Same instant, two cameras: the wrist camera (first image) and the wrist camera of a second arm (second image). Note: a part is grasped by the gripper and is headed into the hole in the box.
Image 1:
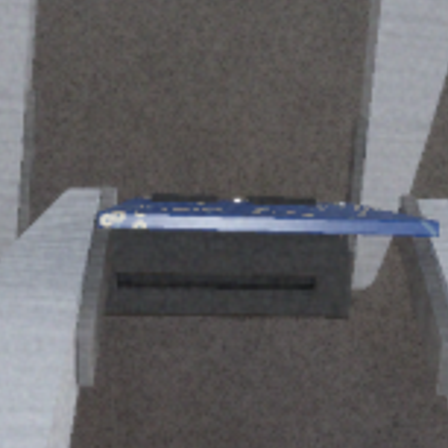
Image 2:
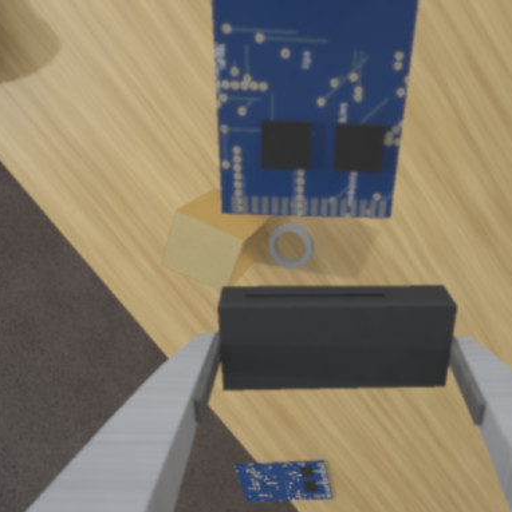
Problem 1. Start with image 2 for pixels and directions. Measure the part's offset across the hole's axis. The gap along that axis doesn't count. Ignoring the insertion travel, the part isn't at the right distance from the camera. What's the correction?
Move it farther from the camera.
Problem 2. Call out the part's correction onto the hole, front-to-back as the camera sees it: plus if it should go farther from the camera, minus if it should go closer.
+18 mm
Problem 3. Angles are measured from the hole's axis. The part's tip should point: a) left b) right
b
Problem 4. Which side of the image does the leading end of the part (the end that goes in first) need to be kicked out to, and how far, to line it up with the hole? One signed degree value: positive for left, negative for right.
-2°
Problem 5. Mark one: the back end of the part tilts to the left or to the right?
right
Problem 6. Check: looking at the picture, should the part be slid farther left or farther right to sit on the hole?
Farther right
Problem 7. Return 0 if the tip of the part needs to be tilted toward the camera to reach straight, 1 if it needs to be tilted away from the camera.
0
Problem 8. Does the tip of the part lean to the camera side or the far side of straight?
It leans to the far side, by 6°.
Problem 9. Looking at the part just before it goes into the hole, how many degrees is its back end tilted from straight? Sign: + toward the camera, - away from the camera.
+6°
